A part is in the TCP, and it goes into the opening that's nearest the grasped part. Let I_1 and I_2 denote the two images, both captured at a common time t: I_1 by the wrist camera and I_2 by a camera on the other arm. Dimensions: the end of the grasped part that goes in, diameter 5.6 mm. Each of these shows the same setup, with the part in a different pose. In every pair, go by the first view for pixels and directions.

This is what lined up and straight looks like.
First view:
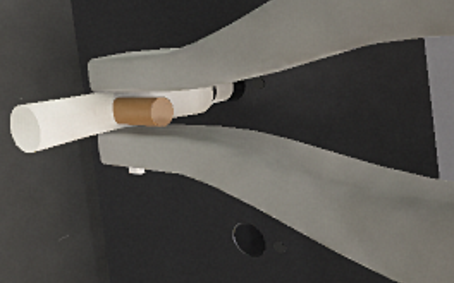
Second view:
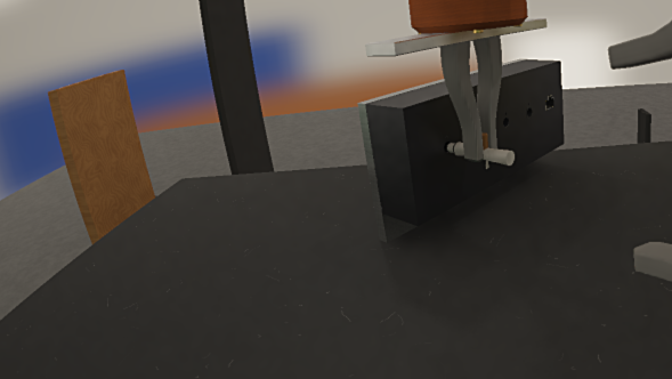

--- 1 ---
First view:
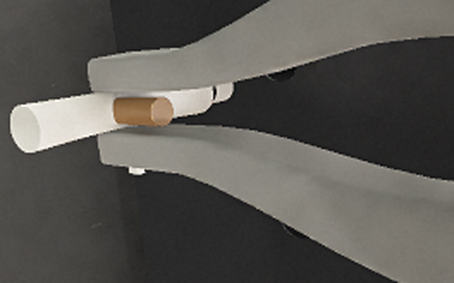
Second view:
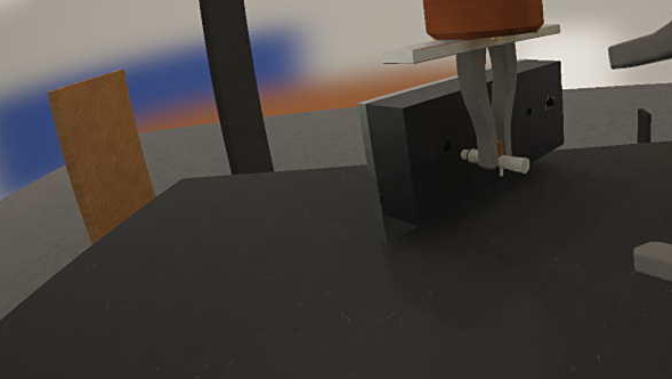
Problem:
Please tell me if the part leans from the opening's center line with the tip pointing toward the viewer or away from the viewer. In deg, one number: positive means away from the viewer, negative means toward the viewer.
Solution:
0
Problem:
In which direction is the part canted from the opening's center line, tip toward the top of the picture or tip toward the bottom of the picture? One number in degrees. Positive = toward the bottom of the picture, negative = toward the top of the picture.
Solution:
0
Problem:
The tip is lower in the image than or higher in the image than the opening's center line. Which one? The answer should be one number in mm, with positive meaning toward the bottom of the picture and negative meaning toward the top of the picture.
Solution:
1.6
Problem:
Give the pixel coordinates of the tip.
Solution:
(220, 85)
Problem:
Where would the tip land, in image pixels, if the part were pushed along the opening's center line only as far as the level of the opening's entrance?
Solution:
(260, 77)
